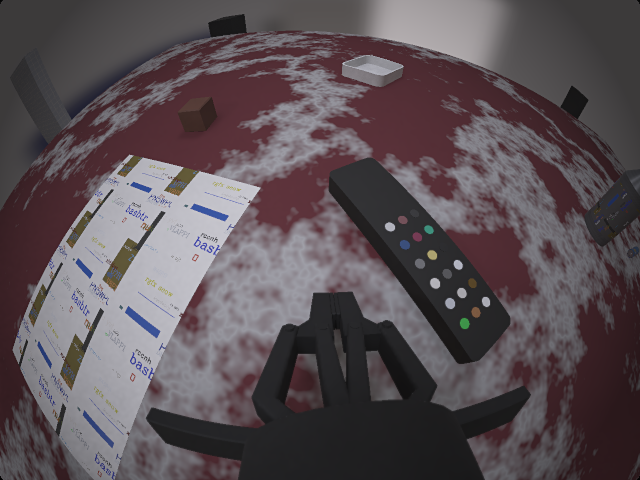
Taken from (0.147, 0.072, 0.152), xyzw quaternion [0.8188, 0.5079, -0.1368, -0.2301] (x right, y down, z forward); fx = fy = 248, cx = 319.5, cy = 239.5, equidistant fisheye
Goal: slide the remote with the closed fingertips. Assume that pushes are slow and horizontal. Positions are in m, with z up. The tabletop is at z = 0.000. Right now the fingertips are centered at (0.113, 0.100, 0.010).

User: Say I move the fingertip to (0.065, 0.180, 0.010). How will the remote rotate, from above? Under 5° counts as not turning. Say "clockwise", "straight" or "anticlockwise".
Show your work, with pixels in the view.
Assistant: The push goes from (332, 300) to (394, 199).
In the view, it goes mostly up.
The center of mass is at (416, 248).
The push's line passes left of the center of mass.
Pushing up, left of the center of mass, turns it clockwise.
Answer: clockwise
